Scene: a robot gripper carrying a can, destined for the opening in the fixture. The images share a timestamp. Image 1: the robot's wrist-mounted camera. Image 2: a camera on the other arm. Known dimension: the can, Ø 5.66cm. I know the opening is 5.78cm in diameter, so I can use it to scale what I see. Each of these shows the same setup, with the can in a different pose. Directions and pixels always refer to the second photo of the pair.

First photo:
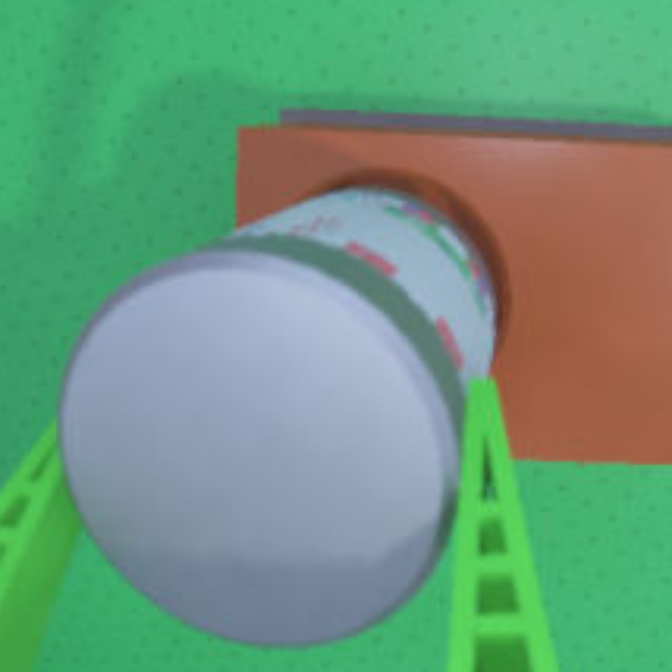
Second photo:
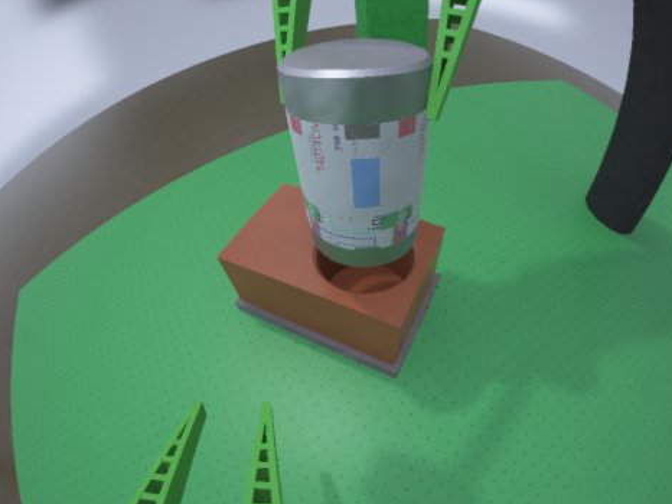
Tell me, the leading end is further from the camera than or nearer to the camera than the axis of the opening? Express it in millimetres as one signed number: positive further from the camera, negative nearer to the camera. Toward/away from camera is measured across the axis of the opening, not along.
+0.3

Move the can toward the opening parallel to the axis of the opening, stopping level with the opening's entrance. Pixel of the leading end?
(365, 250)

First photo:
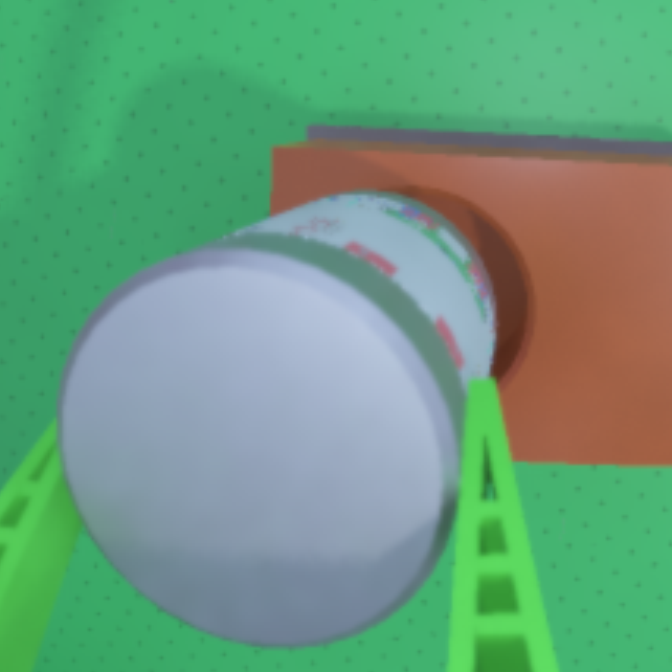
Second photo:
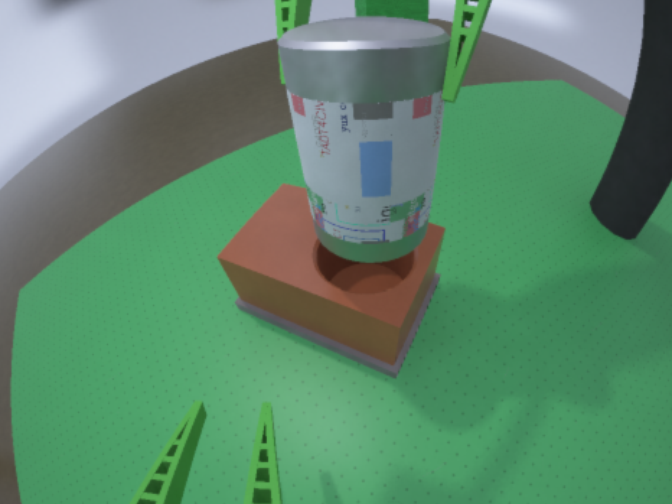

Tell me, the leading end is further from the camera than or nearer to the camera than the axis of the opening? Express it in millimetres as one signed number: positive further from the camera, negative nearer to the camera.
-5.9

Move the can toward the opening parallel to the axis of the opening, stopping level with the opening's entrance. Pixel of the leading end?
(371, 258)
